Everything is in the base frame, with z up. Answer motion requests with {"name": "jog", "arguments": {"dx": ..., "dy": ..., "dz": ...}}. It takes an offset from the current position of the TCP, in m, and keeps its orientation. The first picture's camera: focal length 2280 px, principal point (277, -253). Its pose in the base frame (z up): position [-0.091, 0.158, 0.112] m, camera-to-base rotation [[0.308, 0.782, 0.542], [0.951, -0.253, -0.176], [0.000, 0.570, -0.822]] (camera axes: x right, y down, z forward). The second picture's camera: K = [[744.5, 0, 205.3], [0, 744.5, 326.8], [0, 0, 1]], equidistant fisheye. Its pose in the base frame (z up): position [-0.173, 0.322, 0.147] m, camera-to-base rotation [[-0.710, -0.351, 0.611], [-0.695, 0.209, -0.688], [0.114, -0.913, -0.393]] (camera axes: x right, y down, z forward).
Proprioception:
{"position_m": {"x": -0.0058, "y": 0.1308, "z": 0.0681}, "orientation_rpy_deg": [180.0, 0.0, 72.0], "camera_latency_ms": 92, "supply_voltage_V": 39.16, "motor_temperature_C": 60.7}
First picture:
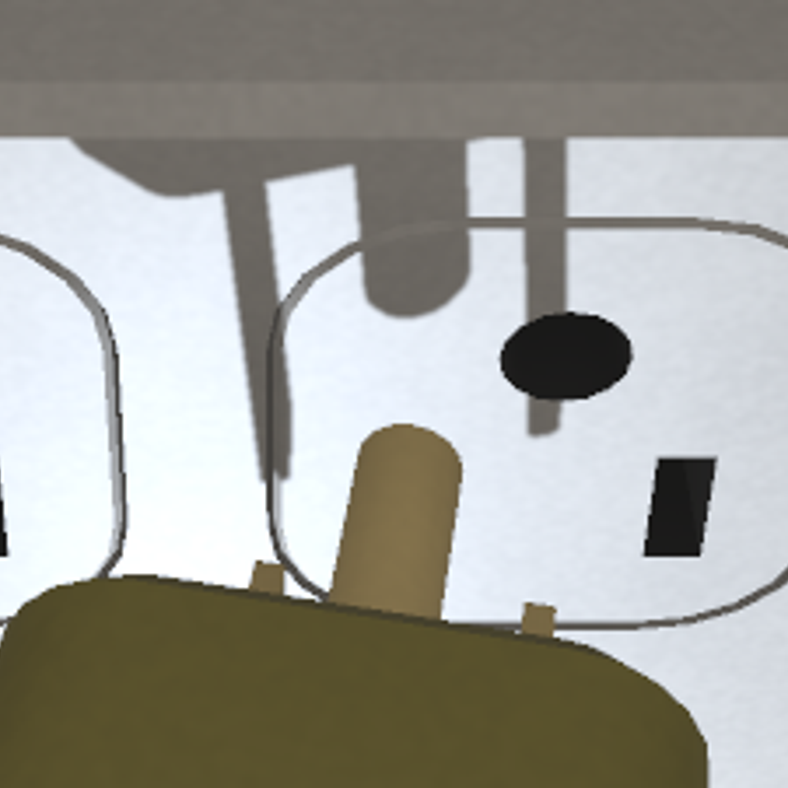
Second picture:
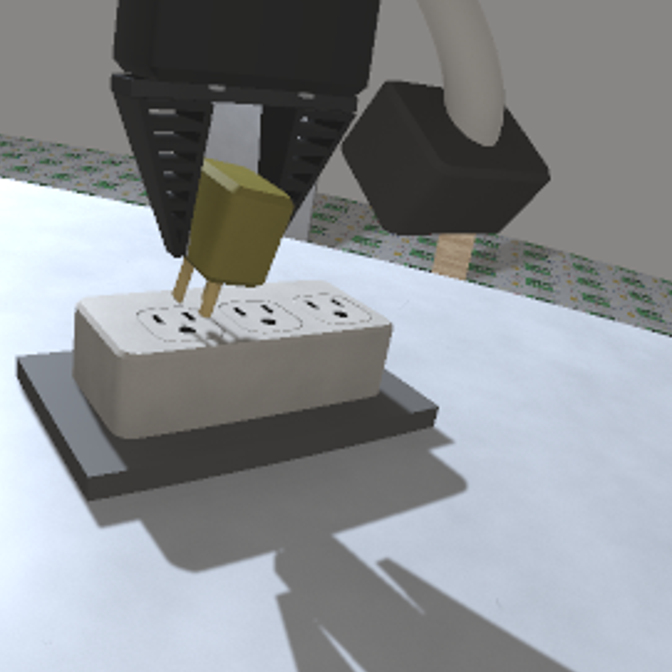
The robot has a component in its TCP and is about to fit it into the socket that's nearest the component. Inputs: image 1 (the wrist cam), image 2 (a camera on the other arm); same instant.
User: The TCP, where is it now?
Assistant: {"x": -0.0058, "y": 0.1308, "z": 0.0681}
